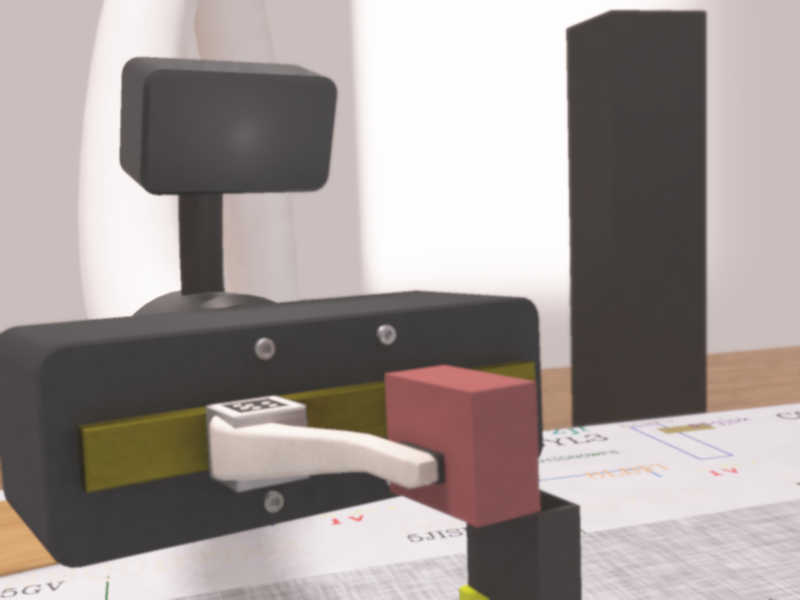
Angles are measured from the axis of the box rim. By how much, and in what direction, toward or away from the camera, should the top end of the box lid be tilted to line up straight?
2° toward the camera
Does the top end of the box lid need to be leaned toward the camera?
Yes
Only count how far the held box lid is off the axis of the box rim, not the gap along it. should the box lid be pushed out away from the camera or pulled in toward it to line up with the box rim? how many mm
pushed out away from the camera, 12.4 mm
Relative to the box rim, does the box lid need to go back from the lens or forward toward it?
Back from the lens, 12.4 mm.
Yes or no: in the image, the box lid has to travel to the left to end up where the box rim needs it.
No
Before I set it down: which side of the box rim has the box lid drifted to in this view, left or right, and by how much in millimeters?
Left, 12.1 millimeters
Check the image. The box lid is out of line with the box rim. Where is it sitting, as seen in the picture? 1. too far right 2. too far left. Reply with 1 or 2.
2
